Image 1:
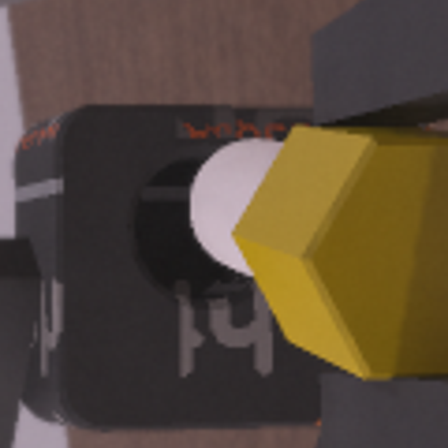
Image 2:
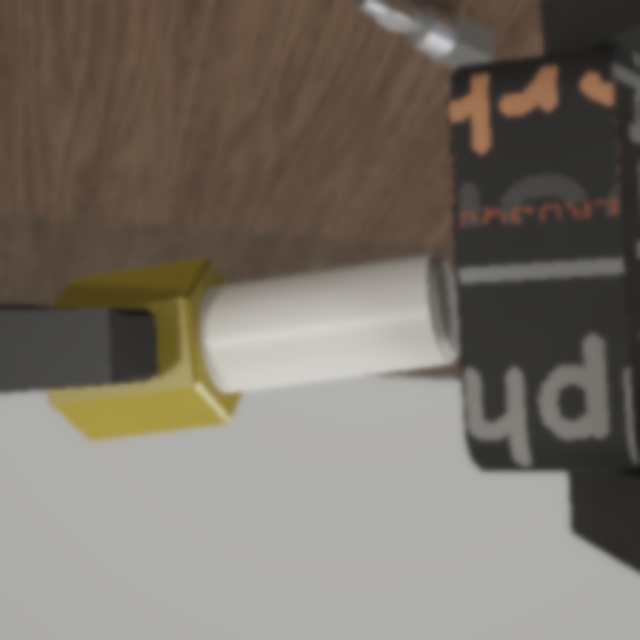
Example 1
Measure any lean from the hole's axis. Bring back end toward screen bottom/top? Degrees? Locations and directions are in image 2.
Toward screen top, 5°
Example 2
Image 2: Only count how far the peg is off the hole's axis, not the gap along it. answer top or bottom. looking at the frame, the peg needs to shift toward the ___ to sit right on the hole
bottom
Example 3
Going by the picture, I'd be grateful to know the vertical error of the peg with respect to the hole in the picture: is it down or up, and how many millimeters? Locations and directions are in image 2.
Up, 1.2 mm
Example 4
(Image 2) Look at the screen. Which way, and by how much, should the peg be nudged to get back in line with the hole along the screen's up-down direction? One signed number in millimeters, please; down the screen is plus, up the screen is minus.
+1.2 mm
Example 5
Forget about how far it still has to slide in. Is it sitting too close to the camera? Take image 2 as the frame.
No
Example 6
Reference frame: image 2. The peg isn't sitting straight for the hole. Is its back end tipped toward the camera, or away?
Toward
